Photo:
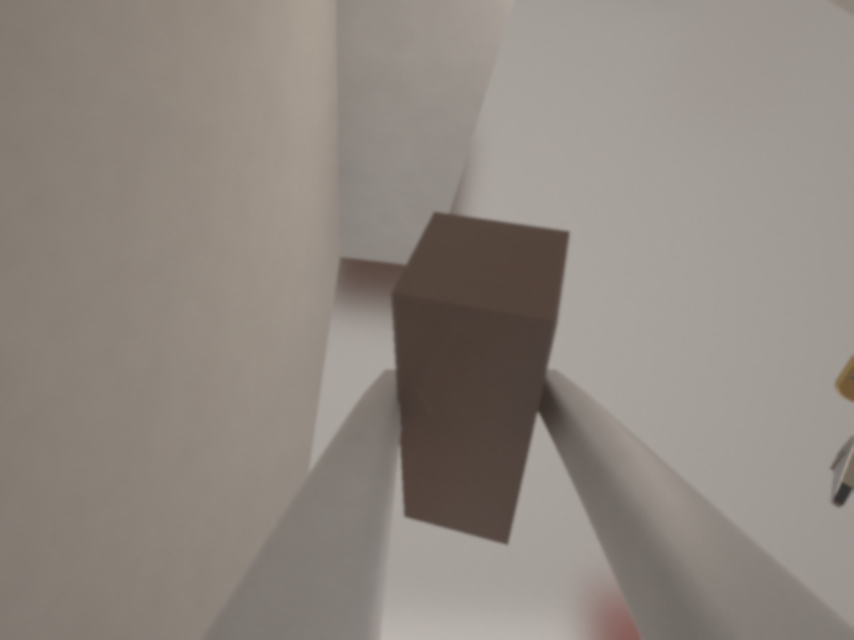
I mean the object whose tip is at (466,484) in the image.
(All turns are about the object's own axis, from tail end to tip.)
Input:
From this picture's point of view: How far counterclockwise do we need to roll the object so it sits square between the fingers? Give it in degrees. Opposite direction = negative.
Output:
+16
